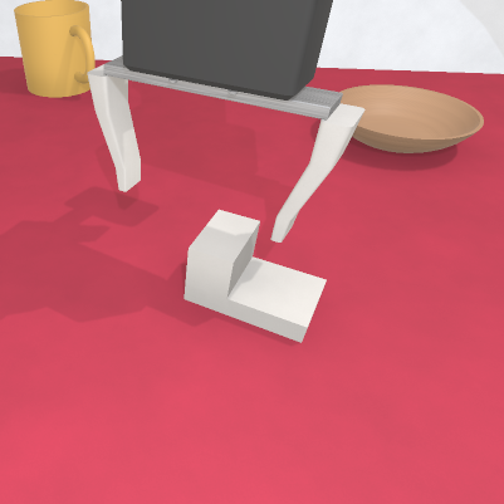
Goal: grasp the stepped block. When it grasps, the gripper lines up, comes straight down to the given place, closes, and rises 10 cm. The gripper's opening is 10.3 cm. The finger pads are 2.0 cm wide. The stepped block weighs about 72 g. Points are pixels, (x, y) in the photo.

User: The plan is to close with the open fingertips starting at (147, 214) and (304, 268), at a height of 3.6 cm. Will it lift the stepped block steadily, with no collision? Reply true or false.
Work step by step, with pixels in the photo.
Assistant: Way in: clear.
The fingers overlap it by 0.5 cm from their tips.
Width at the pads: 2.7 cm
Once gripped, the pads press on it head-on.
Weight: about 72 g
Center of mass: (240, 273), 1.3 cm horizontally from the middle of where it's gripped
The pads can hold that.
Answer: true
